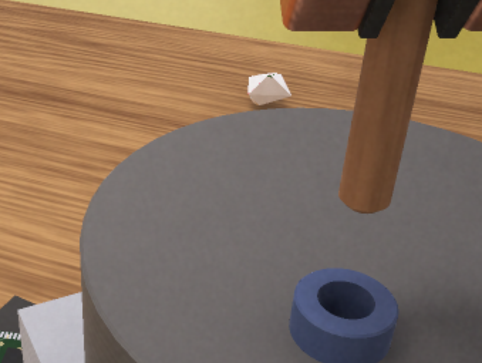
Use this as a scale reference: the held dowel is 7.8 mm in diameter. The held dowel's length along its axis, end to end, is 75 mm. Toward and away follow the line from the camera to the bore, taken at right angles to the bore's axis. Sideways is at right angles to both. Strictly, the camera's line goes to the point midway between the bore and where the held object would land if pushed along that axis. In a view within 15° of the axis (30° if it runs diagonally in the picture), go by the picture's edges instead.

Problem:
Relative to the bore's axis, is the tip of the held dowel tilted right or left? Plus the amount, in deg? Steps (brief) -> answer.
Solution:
Tip at [362, 204]
30 mm back along its center line: [401, 17]
If it were straight, that would be at [402, 17]
The difference has a component of 1.1 px left
At about 7.99 px/mm, that's 1.1 / 7.99 = 0.1 mm
Its back end leans asin(0.1 / 30) = 0° that way
Answer: 0°
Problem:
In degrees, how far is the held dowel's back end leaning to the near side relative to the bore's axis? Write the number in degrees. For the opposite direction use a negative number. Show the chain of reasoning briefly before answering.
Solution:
Tip at [362, 204]
30 mm back along its center line: [401, 17]
If it were straight, that would be at [402, 17]
The difference has a component of 0.2 px to the near side
At about 2.67 px/mm, that's 0.2 / 2.67 = 0.1 mm
Its back end leans asin(0.1 / 30) = 0° that way
Answer: 0
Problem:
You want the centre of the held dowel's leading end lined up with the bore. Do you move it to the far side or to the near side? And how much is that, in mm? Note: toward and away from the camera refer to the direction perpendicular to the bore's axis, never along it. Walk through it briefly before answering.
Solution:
Tip at [362, 204], bore at [346, 299]
Gap along the axis ≈ 21.6 mm
Pushed straight in, it lands at [340, 308]
Its miss has a component of 9.8 px to the near side
Scale that way ≈ 3.84 px/mm
Offset = 9.8 / 3.84 = 2.6 mm
Answer: 2.6 mm to the far side
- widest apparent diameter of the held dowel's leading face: 34 px
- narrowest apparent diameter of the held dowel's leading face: 18 px
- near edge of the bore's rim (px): [342, 318]
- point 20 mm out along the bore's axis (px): [366, 204]
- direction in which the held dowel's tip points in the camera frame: [0.01, 0.83, 0.55]
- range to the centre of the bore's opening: 13.5 cm
